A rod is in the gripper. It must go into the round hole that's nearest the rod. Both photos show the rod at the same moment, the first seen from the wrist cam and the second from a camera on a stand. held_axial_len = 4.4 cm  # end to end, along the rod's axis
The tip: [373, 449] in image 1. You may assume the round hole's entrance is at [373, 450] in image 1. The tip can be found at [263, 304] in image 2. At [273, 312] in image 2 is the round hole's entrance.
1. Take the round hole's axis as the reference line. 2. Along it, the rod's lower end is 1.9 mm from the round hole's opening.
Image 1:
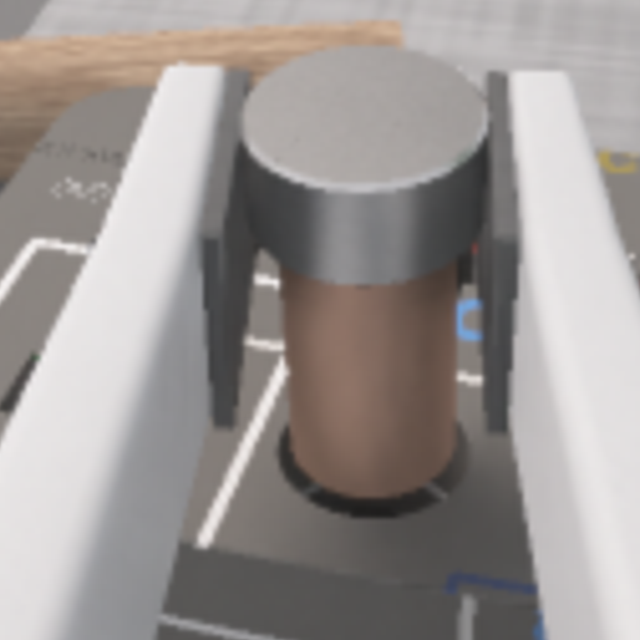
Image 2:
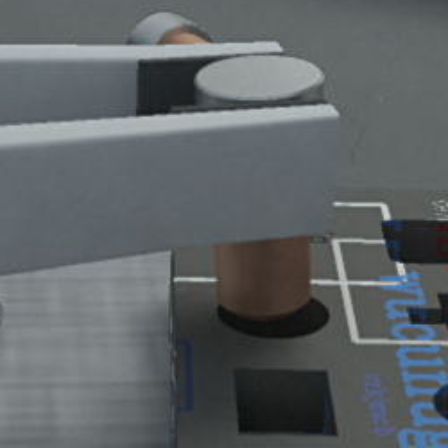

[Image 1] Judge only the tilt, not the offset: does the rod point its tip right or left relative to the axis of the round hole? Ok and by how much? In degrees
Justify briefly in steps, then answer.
Tip at [373, 449]
30 mm back along its center line: [367, 232]
If it were straight, that would be at [375, 220]
The difference has a component of 8.1 px left
At about 10.51 px/mm, that's 8.1 / 10.51 = 0.8 mm
Its tail end leans asin(0.8 / 30) = 2° that way, so its tip points right
So: Right, 2°
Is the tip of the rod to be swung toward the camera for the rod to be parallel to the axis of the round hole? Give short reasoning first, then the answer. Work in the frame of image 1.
If it were straight, the rod would be seen about 47° from end-on
It's seen about 43° from end-on
Its tail end leans 47 - 43 = 4° toward the camera, so its tip points away from the camera
So: Yes
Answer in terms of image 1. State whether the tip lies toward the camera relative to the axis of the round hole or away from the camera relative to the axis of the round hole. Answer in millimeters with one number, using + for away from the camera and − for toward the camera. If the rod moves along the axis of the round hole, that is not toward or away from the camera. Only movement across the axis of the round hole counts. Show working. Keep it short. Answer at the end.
Image 1: tip at [373, 449], round hole at [373, 450]
Image 2: tip at [263, 304], round hole at [273, 312]
Let g be the gap along the axis, d the offset away from image 1's camera, and s the offset to the right in image 1
s ≈ 0.0 mm
In image 1 it looks 0.1 mm out along the axis: 0.73 g + 0.68 d = 0.1
In image 2 it looks -1.9 mm across the axis (right is positive): 0.95 d + 0.32 s = -1.9
Solving: g = 2.0 mm, d = -2.0 mm
So: -2.0
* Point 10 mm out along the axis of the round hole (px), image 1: [374, 380]
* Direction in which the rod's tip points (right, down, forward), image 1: [0.01, 0.82, 0.58]
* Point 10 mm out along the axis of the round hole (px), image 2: [276, 263]
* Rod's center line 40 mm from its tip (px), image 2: [259, 98]
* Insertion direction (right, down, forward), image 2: [-0.02, 0.89, 0.45]
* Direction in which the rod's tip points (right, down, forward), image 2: [0.04, 0.90, 0.44]
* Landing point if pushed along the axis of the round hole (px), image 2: [263, 313]
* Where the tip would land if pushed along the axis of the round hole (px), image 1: [373, 462]
